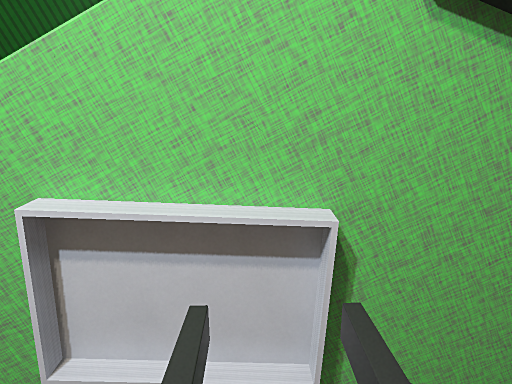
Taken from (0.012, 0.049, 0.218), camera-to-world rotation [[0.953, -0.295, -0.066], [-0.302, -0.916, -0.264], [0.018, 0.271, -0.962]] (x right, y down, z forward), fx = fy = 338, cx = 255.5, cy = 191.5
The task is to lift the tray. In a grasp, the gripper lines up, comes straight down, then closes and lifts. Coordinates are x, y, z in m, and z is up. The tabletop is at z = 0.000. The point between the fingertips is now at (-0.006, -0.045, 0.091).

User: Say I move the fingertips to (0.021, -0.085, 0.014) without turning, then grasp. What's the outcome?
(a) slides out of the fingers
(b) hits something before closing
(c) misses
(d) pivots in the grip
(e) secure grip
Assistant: e

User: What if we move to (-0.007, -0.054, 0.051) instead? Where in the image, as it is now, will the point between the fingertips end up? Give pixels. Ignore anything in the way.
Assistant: (273, 290)

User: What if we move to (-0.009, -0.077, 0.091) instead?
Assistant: (289, 380)

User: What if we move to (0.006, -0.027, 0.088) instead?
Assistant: (289, 275)

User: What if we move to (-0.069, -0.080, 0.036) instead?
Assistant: (190, 338)

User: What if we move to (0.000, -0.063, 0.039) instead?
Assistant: (287, 288)

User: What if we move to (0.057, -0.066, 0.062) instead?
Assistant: (398, 286)

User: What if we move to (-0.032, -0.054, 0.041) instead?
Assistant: (232, 292)
